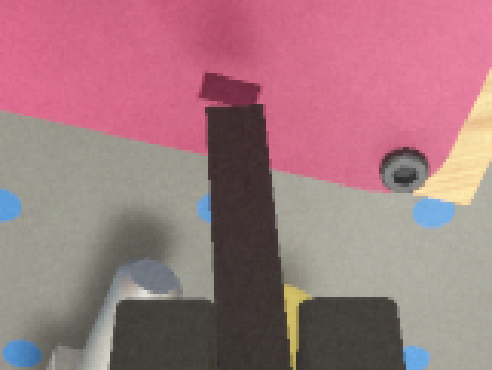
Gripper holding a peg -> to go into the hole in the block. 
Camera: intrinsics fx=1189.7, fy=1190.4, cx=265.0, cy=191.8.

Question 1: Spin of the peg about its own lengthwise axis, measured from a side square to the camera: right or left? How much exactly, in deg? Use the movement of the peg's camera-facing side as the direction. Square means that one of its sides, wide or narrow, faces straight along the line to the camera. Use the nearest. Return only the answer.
right, 3°
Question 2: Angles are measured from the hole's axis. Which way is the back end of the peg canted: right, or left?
It's canted right.
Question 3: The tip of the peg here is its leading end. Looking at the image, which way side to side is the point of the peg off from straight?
Left
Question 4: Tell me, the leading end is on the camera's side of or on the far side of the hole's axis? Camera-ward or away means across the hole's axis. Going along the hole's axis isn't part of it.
camera's side
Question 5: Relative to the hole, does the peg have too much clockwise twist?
No.
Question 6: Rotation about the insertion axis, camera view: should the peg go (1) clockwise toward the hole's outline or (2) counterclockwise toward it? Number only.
1
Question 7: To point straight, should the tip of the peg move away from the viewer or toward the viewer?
away
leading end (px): (234, 117)
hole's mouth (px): (229, 92)
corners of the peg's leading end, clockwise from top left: (205, 106), (263, 104), (263, 128), (206, 131)
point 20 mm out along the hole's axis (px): (227, 186)
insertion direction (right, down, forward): [-0.01, -0.64, 0.77]
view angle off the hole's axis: 35°
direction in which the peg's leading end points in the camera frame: [-0.07, -0.66, 0.75]
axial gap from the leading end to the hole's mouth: 8 mm
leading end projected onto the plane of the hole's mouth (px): (235, 80)
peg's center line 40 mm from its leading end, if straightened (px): (230, 347)
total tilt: 4°
